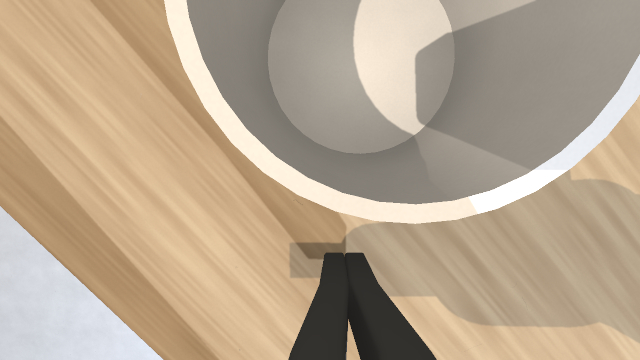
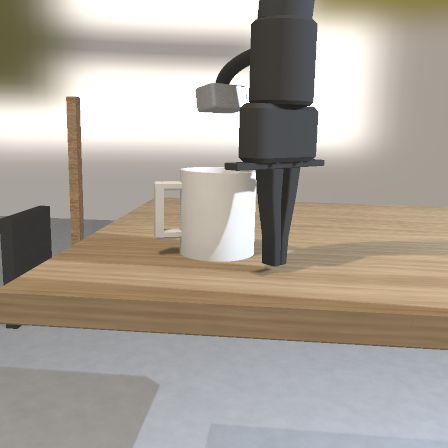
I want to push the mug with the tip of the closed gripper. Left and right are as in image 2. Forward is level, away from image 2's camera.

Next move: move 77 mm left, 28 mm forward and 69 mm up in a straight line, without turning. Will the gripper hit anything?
Yes
